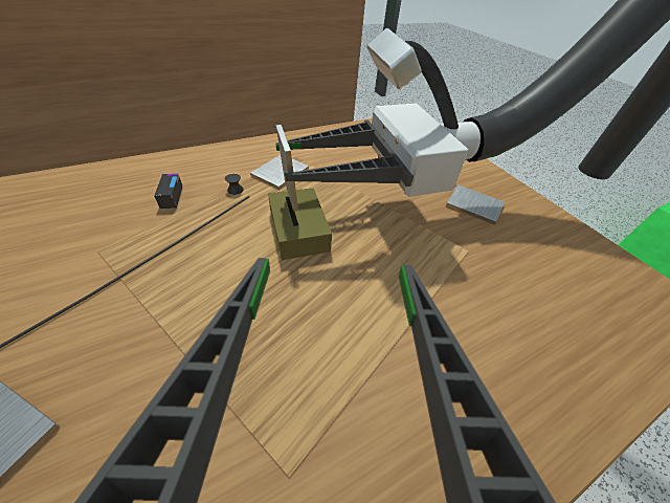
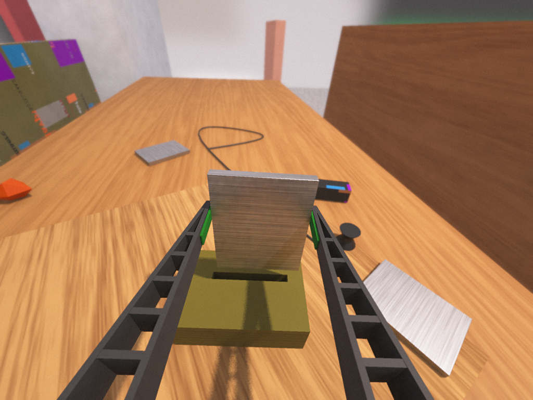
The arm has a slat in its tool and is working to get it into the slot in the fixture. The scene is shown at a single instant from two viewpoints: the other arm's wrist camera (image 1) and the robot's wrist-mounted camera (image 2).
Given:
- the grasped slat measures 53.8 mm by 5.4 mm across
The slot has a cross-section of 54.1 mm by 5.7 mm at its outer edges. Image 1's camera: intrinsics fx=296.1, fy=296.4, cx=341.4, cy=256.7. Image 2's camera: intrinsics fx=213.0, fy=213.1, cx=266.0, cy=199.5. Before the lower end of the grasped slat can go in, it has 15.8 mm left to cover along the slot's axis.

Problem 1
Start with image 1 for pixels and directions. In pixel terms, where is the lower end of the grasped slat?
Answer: [291, 196]

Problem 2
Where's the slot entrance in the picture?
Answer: [291, 210]

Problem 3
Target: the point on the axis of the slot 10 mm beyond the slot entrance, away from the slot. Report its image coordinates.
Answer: [291, 203]

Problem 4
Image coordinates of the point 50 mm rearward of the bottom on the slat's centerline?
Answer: [285, 155]

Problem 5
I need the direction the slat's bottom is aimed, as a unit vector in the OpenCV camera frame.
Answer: [-0.01, 0.66, 0.75]

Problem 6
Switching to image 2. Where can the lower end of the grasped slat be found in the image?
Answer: [258, 265]

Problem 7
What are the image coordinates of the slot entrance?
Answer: [250, 276]

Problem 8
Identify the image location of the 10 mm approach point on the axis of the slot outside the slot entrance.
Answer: [250, 268]

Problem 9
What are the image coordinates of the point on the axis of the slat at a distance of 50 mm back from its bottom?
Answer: [261, 205]

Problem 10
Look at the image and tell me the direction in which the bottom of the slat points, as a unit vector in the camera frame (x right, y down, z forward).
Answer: [-0.06, 0.82, 0.57]

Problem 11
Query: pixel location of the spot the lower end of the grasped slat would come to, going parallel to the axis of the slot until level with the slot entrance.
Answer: [257, 278]

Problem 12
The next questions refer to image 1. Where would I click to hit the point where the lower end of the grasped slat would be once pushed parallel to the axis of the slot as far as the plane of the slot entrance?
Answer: [292, 207]

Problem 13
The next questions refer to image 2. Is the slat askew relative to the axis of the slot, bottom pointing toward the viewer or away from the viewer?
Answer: Toward

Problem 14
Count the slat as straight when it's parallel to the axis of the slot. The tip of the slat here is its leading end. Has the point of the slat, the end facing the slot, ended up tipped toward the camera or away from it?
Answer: Toward the camera

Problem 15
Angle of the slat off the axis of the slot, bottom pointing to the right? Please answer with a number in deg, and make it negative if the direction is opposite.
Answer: -1

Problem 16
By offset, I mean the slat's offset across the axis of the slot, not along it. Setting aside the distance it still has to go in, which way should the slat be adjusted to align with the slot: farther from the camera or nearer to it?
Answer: Farther

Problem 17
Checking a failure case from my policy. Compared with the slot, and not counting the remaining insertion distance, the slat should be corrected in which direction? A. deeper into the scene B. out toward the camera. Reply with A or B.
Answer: A

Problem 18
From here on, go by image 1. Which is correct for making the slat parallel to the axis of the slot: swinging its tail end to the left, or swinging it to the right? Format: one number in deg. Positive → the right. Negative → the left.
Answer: 4

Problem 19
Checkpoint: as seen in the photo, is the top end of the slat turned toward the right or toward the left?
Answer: left
